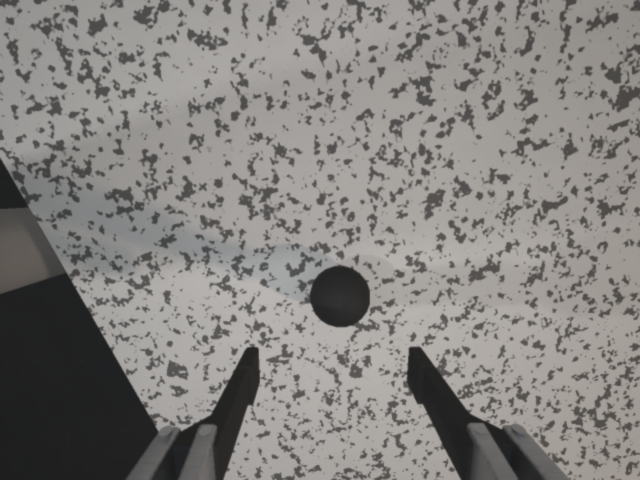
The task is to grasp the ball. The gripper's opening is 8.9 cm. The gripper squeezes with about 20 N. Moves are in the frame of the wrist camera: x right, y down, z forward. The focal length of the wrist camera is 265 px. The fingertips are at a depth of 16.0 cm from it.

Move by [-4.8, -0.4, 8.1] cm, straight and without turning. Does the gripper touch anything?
Yes.

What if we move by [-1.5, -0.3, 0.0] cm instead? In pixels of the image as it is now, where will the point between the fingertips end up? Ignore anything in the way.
[309, 359]

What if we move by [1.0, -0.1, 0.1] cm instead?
[349, 362]

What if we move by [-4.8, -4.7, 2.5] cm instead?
[262, 279]
